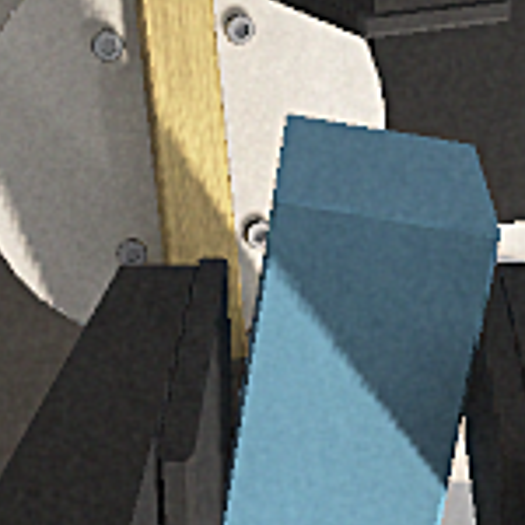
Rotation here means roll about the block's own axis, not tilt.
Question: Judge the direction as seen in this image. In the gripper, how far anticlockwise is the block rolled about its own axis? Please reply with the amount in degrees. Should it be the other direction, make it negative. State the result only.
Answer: -10.1
